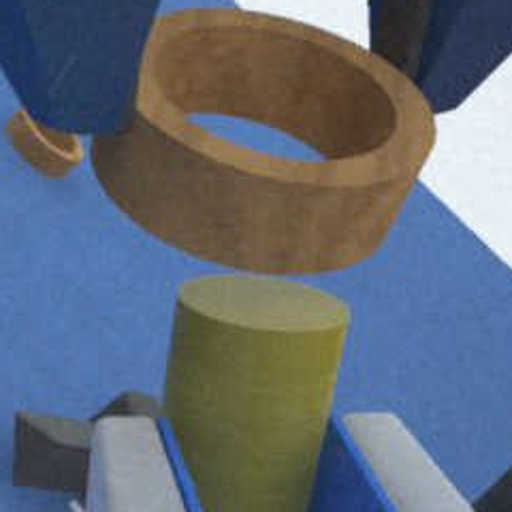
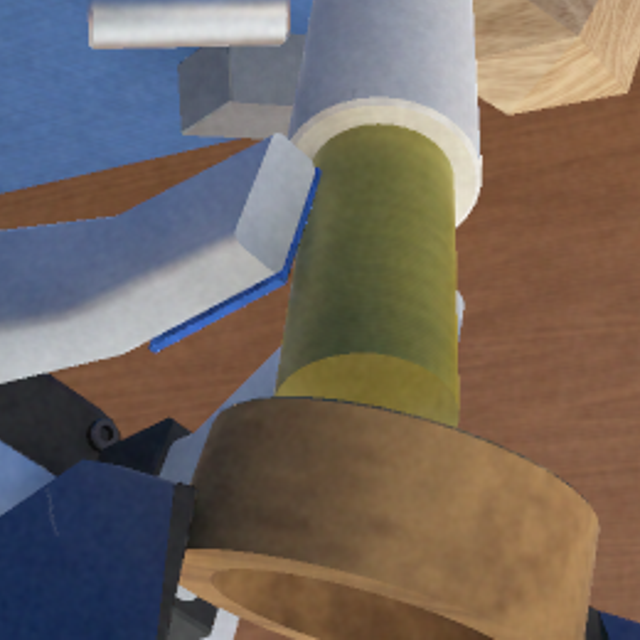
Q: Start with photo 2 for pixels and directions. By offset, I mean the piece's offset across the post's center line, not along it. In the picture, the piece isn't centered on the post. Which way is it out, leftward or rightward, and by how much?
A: Rightward, 3.2 mm
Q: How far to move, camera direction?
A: 6.0 mm away from the camera.
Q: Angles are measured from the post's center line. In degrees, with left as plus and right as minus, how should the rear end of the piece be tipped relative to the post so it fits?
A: -12°
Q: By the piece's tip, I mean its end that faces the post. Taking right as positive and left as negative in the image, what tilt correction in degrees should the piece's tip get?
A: -12°
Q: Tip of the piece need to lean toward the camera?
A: No
